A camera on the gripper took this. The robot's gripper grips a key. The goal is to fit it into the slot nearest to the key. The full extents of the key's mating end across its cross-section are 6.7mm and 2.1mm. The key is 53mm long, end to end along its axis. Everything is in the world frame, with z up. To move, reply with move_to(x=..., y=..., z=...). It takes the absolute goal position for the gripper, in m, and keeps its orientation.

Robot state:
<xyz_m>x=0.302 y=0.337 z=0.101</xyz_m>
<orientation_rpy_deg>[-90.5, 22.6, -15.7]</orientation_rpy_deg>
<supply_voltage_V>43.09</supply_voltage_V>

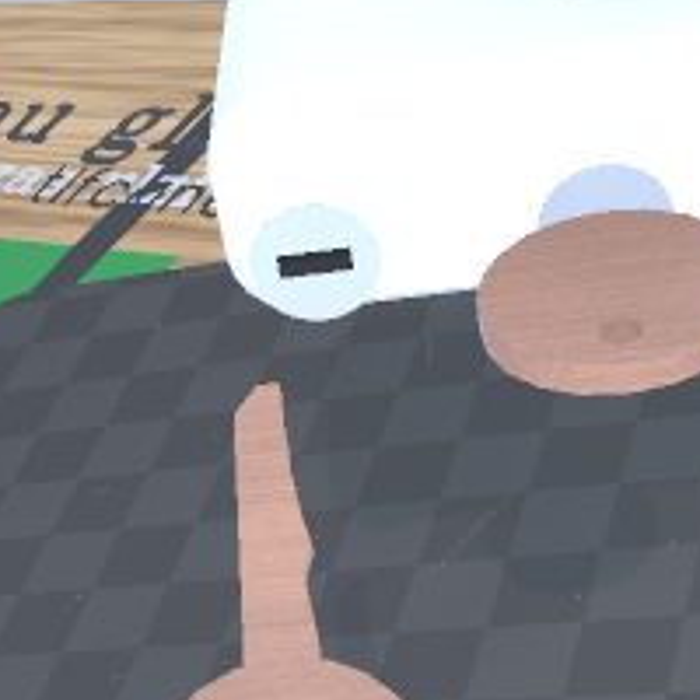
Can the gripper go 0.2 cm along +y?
move_to(x=0.302, y=0.339, z=0.101)

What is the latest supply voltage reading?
43.09 V
